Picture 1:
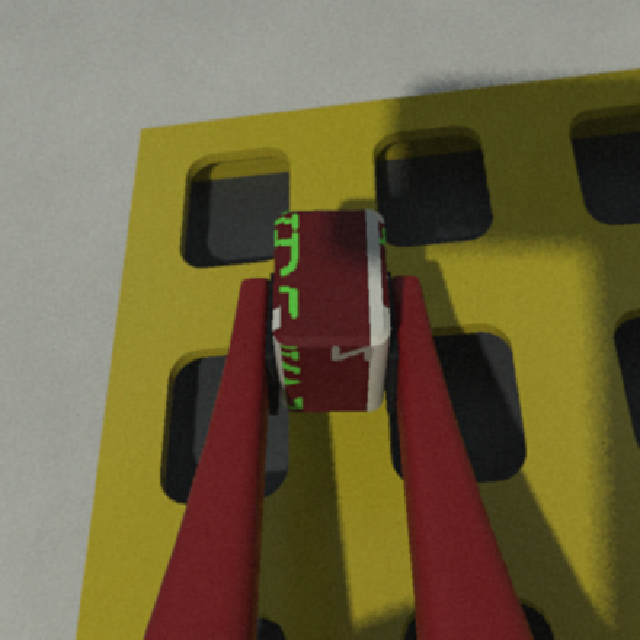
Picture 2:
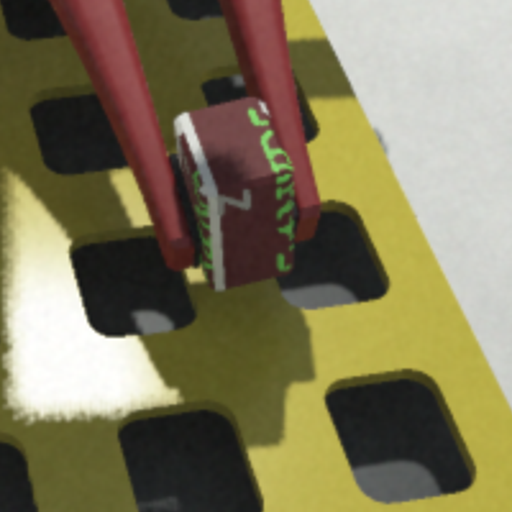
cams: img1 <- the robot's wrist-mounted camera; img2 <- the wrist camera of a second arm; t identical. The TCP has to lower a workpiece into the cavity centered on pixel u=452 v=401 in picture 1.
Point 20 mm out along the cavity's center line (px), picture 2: x=138, y=206
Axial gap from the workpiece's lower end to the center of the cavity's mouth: 11.9 mm
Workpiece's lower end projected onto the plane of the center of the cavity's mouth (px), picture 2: x=229, y=287
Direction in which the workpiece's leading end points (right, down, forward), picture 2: [0.17, 0.60, 0.79]
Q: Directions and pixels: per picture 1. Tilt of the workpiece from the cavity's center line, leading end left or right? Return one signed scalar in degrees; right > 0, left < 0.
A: -8
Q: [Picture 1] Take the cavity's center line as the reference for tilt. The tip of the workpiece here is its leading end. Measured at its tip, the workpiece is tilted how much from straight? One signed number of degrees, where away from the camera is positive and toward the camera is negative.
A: +4°
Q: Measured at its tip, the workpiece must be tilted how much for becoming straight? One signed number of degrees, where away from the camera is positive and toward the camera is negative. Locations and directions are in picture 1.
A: -4°
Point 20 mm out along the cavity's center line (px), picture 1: x=443, y=345
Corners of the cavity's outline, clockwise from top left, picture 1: x=383, y=332, x=508, y=320, x=531, y=479, x=392, y=489
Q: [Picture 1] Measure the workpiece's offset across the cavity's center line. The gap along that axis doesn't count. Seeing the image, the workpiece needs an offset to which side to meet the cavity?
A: The right
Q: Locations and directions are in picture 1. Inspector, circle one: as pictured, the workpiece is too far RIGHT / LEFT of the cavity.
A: Left
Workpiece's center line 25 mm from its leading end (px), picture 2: x=232, y=143
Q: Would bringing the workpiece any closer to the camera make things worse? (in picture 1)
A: No
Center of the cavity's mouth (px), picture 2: x=132, y=280
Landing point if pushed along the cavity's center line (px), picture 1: x=343, y=381
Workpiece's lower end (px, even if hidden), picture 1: x=331, y=349
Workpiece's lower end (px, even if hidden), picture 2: x=237, y=244
